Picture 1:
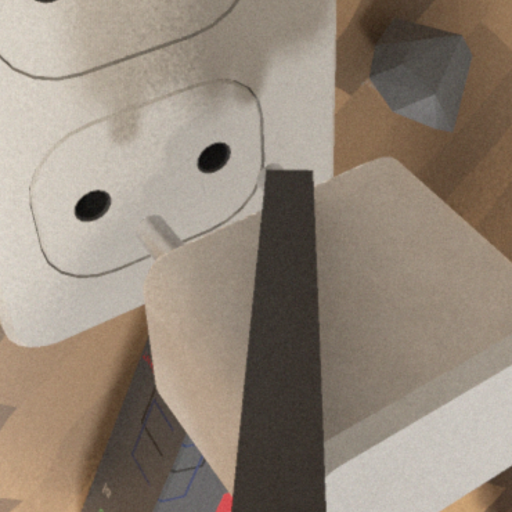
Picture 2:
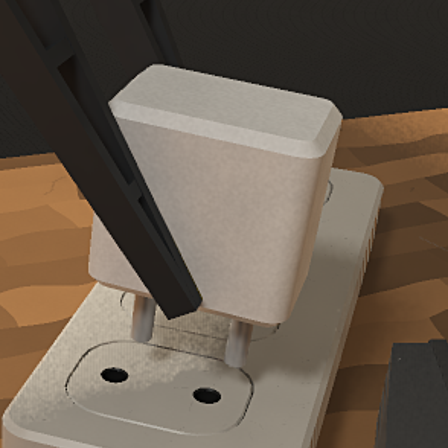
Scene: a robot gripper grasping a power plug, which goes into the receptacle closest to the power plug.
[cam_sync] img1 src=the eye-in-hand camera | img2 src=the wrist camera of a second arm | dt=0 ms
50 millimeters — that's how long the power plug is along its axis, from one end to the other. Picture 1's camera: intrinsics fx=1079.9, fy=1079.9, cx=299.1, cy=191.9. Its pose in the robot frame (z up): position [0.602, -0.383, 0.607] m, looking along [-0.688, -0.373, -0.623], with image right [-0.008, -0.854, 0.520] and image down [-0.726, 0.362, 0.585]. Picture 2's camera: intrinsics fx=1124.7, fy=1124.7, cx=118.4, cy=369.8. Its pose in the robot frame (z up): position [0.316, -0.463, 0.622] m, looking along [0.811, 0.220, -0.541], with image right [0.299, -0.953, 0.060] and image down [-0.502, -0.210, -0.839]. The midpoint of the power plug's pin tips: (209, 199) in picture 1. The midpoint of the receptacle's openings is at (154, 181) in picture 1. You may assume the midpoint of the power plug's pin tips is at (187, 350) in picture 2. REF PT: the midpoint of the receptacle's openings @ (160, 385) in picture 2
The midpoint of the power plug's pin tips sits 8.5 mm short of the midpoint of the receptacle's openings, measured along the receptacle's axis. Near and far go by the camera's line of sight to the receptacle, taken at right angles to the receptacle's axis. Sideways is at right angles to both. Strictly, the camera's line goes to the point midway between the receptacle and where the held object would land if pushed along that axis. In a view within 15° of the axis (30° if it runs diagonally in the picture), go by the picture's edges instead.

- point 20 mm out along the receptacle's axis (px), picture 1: (221, 270)
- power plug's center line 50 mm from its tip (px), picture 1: (440, 458)
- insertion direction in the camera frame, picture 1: [-0.52, -0.58, 0.62]
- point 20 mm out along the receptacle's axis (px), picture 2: (168, 296)
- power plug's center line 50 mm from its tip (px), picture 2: (227, 102)
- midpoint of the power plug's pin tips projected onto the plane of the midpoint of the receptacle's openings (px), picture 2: (183, 386)
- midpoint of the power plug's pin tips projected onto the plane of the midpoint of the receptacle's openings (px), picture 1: (181, 164)
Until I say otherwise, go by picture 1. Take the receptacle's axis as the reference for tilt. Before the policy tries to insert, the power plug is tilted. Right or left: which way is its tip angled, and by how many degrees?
Left, 2 degrees
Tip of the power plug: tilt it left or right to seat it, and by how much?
Right by 2°
